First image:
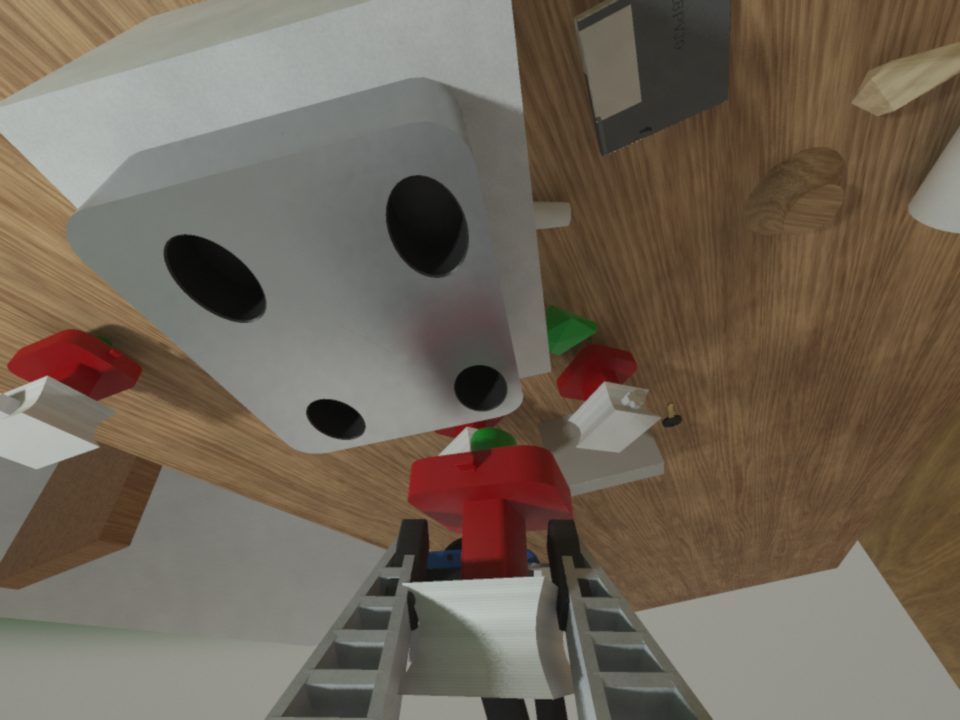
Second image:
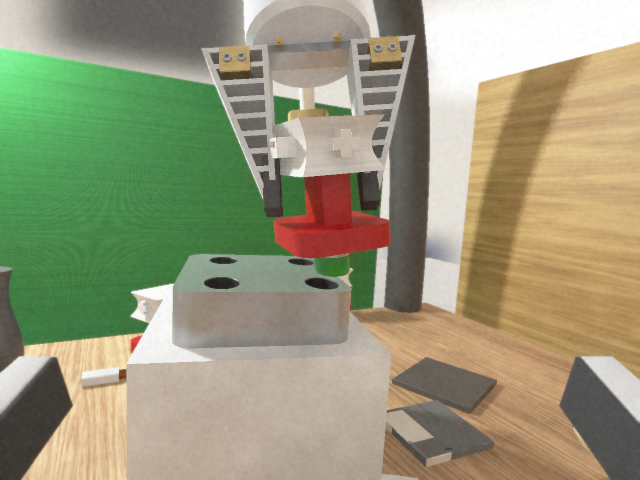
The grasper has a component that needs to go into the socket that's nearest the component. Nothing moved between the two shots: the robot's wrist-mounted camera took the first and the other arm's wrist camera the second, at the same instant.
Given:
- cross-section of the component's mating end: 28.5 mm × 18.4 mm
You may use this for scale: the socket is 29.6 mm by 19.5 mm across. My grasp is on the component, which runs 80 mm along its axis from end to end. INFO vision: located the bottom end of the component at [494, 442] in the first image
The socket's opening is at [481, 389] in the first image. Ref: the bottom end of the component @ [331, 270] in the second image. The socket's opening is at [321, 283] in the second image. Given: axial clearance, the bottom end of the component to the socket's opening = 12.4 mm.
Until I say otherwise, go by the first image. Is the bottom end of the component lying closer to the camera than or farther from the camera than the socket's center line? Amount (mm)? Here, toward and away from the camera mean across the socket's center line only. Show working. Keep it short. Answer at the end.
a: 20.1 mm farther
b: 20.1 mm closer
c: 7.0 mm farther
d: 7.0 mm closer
The first image: tip at [494, 442], socket at [481, 389]
The second image: tip at [331, 270], socket at [321, 283]
Let g be the gap along the axis, d the offset away from the first image's camera, and s the offset to the right in the first image
s ≈ 2.2 mm
In the first image it looks 21.9 mm out along the axis: 0.8 g + 0.6 d - 0.01 s = 21.9
In the second image it looks 7.6 mm out along the axis: 0.97 g - 0.22 d + 0.03 s = 7.6
Solving: g = 12.3 mm, d = 20.1 mm
Answer: a

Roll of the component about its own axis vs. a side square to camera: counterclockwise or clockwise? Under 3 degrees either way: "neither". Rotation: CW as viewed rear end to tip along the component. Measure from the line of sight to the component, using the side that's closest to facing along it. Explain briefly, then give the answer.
Across its tip, its midline runs from [474, 445] to [515, 439]
Square to the camera, that would run from [473, 442] to [516, 442]
So it's rolled about 17° counterclockwise
Answer: Counterclockwise

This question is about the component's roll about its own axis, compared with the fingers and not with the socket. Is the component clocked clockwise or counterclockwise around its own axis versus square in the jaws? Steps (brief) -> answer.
Across its tip, its midline runs from [474, 445] to [515, 439]
Square in the fingers, that would run from [473, 442] to [516, 442]
So it's rolled about 18° counterclockwise
Answer: Counterclockwise

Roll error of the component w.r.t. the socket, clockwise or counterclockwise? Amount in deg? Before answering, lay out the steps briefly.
Across its tip, its midline runs from [474, 445] to [515, 439]
Matched to the socket, that would run from [474, 443] to [516, 440]
So it's rolled about 8° counterclockwise
Answer: 8 degrees counterclockwise

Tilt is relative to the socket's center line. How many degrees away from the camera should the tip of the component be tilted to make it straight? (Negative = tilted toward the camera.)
4°
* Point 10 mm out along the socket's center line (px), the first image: [484, 411]
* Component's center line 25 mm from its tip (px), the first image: [495, 504]
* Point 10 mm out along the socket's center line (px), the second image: [322, 267]
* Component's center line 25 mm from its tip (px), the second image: [328, 226]
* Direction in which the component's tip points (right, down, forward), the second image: [0.07, 0.98, 0.21]
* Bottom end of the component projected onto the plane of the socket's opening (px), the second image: [330, 291]
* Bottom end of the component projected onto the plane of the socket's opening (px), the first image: [490, 416]

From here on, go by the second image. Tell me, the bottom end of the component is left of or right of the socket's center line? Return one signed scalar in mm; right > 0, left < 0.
5.3

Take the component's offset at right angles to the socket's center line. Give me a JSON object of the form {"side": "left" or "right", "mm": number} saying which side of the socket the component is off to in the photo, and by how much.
{"side": "right", "mm": 5.3}
